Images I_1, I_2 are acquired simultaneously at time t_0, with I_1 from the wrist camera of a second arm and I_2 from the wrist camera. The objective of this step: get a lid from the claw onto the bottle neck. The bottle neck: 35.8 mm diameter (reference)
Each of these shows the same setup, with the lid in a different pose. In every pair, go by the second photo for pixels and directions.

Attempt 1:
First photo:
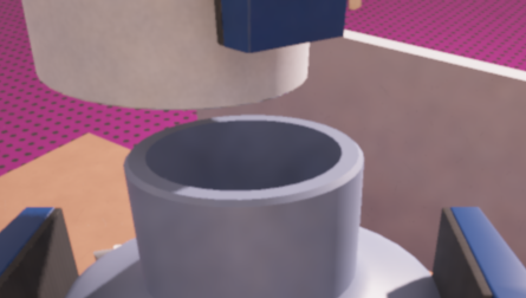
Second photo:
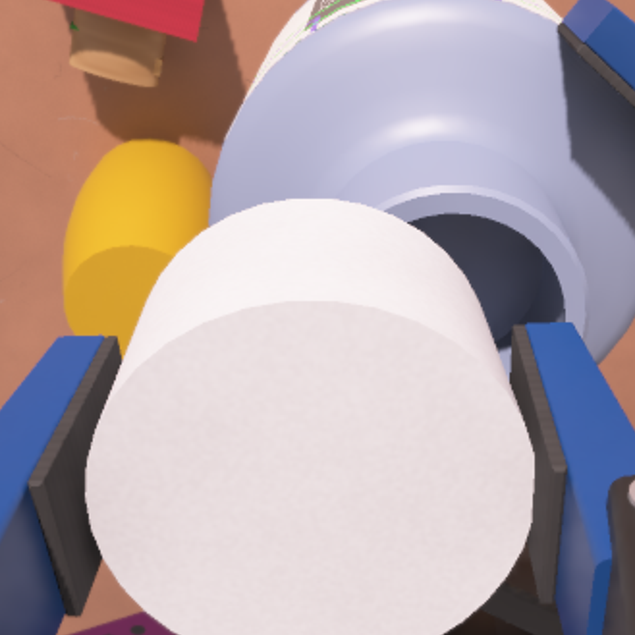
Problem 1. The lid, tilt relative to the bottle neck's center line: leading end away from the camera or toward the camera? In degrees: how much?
Away, 1.4°
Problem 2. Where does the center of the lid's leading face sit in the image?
[316, 369]
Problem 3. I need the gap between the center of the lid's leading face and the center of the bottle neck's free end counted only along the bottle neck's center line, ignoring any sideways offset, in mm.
9 mm

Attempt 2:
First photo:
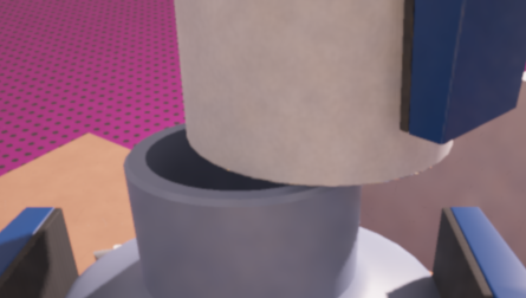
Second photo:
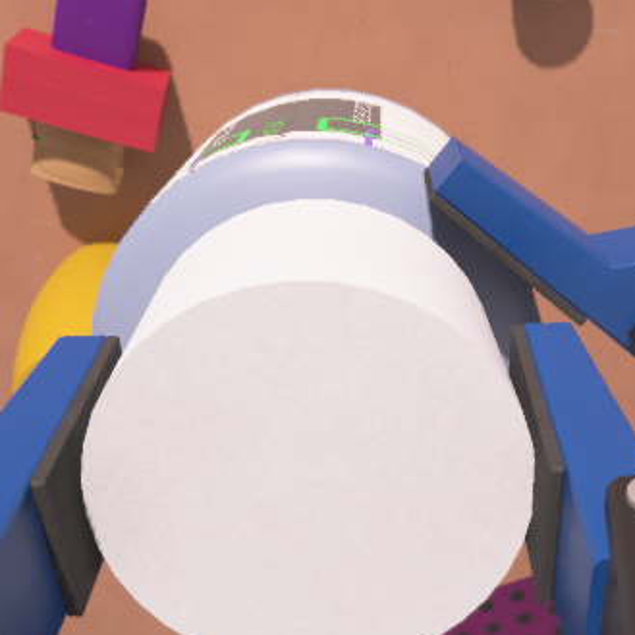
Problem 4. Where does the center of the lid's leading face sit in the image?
[319, 373]
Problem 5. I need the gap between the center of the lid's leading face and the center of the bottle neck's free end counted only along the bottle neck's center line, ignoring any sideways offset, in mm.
1 mm

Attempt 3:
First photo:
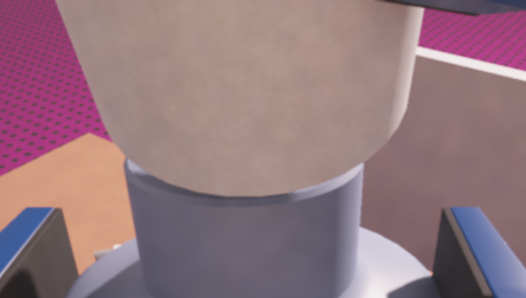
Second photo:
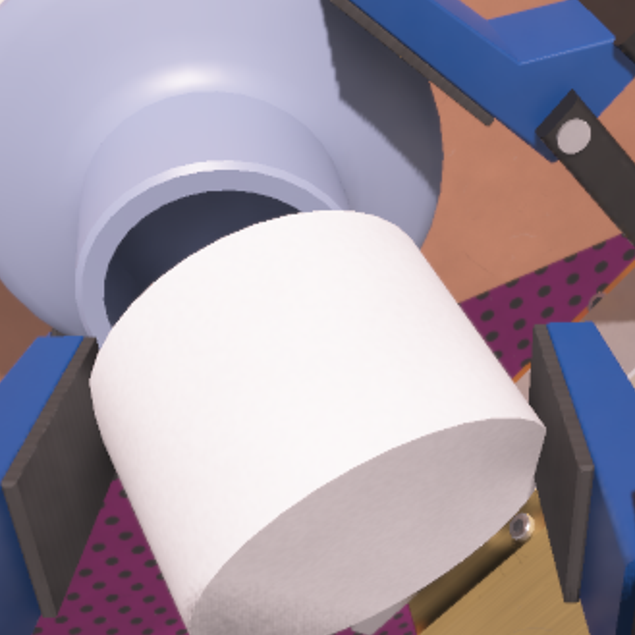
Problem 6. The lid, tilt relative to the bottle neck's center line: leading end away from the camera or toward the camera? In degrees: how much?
Toward, 16.9°
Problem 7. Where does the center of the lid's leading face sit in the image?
[266, 348]
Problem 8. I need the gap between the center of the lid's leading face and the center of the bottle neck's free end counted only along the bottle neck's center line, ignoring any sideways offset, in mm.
11 mm

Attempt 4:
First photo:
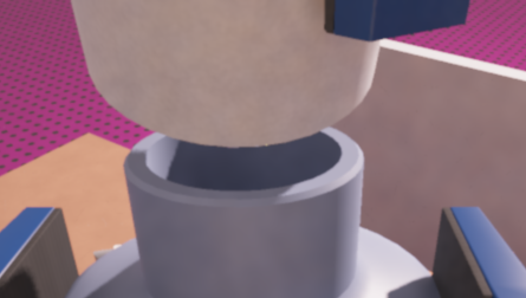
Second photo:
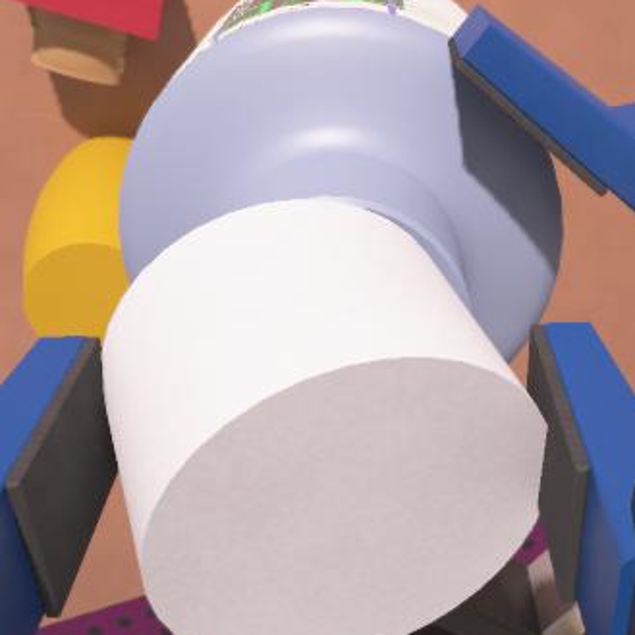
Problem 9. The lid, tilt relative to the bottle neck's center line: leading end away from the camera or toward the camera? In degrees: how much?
Toward, 7.0°
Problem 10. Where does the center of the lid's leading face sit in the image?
[283, 360]
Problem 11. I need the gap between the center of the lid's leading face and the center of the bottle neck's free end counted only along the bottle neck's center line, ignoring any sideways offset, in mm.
13 mm

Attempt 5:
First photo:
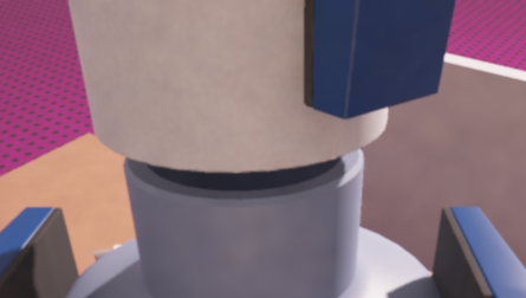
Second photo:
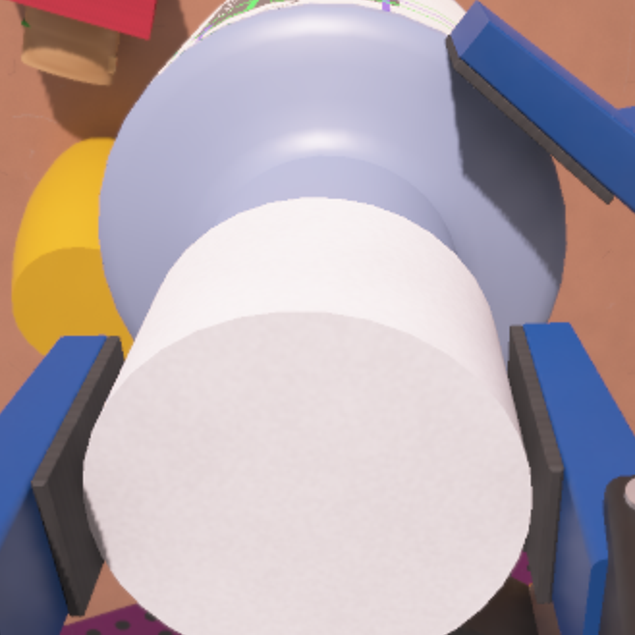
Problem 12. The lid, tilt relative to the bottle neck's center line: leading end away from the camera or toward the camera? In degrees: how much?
0.0°
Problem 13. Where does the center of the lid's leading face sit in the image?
[323, 367]
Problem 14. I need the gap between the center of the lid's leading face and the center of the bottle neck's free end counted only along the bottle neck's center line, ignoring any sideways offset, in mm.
5 mm
